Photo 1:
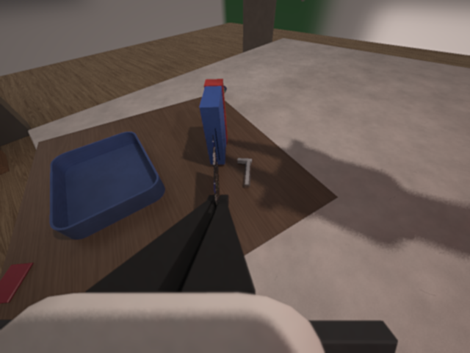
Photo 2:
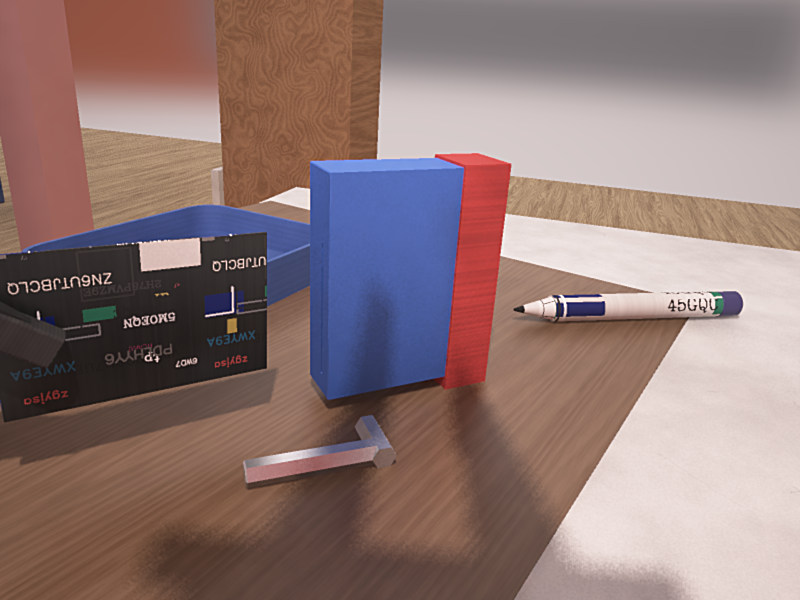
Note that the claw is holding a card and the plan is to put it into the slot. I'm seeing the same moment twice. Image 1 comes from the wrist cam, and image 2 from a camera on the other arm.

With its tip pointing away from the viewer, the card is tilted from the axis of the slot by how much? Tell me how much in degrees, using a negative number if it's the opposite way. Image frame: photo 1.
3
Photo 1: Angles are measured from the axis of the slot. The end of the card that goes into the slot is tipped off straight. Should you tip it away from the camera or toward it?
toward
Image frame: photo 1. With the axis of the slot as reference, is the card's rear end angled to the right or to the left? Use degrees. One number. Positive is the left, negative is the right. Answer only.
-6
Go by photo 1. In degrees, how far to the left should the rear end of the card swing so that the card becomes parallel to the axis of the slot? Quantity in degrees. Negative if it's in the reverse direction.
6
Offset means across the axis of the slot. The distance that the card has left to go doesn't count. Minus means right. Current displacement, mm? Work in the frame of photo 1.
1 mm
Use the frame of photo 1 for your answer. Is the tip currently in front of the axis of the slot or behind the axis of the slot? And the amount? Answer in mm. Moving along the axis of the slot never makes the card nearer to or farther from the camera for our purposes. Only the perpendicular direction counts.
6 mm in front
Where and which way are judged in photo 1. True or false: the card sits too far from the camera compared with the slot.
False
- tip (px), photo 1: [215, 152]
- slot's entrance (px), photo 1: [217, 145]
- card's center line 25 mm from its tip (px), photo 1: [216, 167]
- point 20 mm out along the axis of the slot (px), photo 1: [216, 155]
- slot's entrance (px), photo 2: [321, 310]
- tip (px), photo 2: [266, 302]
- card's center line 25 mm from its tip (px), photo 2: [198, 313]
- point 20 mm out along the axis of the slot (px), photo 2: [271, 317]
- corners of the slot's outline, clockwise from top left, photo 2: [321, 245], [323, 246], [322, 371], [320, 370]
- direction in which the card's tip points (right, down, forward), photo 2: [0.84, -0.14, 0.53]
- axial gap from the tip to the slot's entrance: 21 mm
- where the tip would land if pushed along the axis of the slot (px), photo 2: [321, 295]
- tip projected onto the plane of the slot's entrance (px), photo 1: [216, 142]
